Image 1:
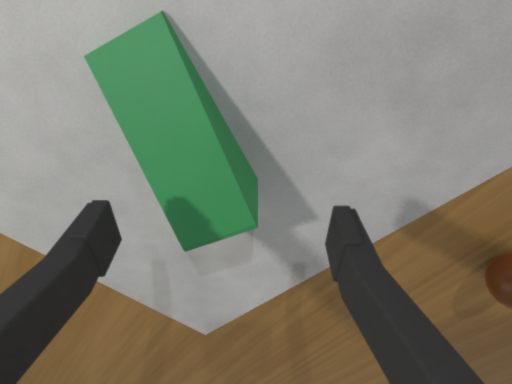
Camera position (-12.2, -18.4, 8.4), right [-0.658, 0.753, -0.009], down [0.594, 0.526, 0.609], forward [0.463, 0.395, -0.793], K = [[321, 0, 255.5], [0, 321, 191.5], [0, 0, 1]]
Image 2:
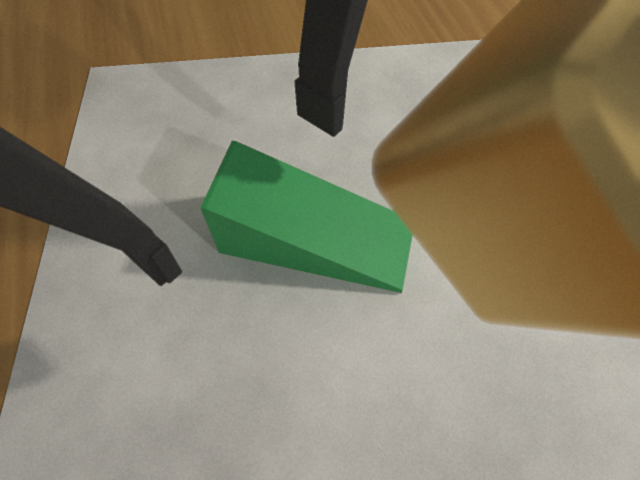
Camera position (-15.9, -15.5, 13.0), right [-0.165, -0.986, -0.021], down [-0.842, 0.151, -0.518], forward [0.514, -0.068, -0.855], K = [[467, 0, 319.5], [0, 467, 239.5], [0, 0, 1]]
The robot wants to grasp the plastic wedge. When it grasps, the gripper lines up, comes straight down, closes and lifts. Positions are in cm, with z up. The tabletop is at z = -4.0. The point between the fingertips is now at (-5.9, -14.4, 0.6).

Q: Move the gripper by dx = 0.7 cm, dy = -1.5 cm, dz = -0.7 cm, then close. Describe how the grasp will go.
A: The fingers miss it, and close on air.

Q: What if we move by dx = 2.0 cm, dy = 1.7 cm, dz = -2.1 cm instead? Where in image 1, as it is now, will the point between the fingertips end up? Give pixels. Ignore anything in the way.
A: (228, 235)

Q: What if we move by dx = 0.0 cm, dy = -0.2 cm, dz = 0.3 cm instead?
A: (218, 226)
